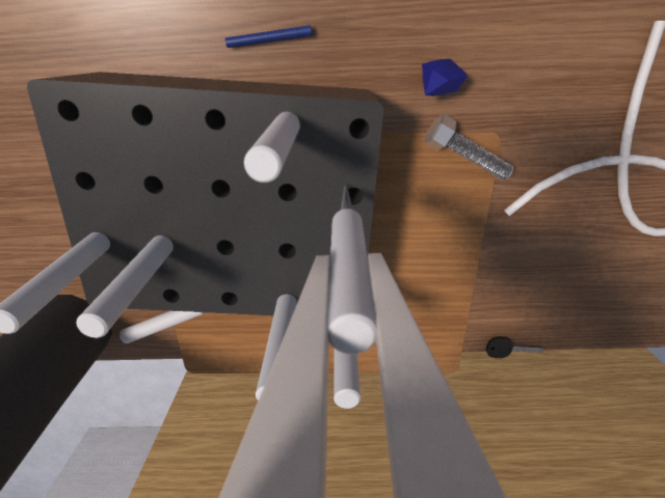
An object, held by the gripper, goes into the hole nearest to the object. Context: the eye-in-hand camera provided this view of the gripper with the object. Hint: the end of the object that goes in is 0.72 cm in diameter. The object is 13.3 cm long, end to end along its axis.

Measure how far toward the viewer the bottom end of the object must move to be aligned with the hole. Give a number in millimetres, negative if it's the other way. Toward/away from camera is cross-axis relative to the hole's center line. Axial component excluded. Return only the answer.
-7.2
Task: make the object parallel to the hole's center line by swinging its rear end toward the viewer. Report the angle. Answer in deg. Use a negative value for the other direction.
-2
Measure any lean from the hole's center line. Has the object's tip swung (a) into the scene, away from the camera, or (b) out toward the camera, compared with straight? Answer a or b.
a
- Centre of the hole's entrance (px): (353, 196)
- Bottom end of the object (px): (345, 186)
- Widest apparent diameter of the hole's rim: 19 px
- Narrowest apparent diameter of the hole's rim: 18 px
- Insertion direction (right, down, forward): [0.00, -0.46, 0.89]
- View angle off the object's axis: 17°
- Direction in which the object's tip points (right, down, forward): [0.00, -0.43, 0.90]
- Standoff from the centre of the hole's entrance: 2.4 mm
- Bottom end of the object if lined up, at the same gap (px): (353, 197)
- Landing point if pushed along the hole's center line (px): (345, 184)
